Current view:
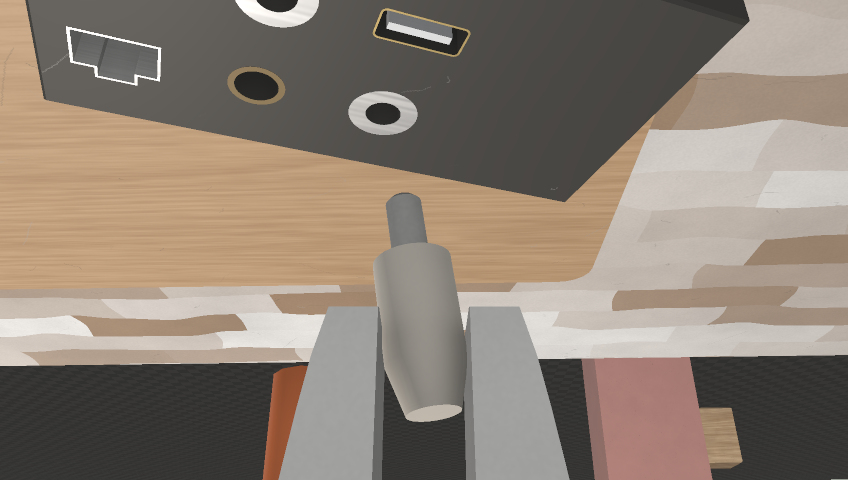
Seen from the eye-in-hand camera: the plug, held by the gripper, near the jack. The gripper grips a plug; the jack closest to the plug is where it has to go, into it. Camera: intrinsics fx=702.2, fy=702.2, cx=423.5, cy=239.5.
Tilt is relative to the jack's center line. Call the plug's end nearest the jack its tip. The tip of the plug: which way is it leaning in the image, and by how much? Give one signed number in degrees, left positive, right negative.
8°
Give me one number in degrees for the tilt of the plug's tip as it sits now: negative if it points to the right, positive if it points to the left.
+8°
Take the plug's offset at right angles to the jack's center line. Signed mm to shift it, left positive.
3.5 mm
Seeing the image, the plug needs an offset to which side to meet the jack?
The left
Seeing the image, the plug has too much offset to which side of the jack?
The right
